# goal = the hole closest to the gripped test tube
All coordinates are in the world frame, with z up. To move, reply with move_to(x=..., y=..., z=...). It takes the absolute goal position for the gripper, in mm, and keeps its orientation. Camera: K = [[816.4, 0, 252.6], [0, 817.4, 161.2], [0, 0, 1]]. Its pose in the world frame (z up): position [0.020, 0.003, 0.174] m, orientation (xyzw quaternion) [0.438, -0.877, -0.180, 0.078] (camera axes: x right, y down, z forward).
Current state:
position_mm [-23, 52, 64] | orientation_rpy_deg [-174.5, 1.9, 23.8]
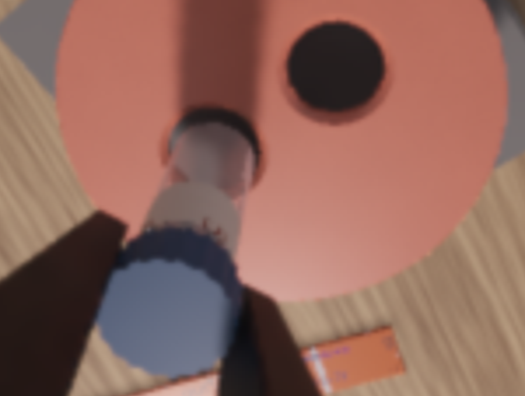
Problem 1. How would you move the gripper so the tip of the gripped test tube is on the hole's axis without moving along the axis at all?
move_to(x=-22, y=51, z=64)

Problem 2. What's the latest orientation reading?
[-174.5, 1.9, 23.8]
